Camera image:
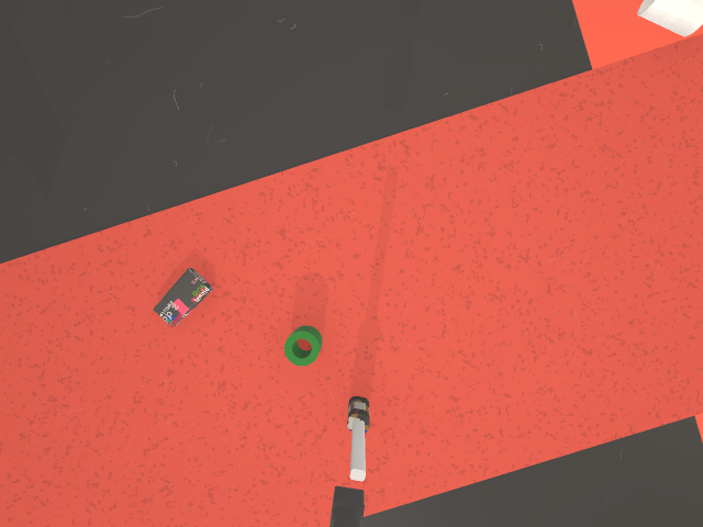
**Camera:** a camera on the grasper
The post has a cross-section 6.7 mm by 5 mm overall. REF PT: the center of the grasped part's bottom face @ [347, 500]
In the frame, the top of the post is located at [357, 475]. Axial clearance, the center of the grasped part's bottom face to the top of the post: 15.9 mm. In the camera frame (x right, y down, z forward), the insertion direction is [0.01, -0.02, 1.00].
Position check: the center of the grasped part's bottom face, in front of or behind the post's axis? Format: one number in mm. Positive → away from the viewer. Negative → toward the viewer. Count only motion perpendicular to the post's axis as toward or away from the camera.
-0.2

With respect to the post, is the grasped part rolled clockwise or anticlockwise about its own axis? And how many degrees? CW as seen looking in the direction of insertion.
1° anticlockwise

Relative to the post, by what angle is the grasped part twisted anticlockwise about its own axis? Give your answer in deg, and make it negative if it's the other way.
+1

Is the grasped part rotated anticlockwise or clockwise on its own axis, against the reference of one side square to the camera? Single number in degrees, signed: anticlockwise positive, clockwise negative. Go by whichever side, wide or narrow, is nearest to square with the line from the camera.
-6

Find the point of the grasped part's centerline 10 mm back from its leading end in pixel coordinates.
[347, 518]

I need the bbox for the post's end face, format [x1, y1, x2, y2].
[350, 468, 365, 481]

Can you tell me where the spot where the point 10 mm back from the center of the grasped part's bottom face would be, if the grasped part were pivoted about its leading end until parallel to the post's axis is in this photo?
[346, 519]

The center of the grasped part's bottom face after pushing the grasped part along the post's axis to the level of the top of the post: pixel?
[349, 474]

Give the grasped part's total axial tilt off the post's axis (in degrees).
3
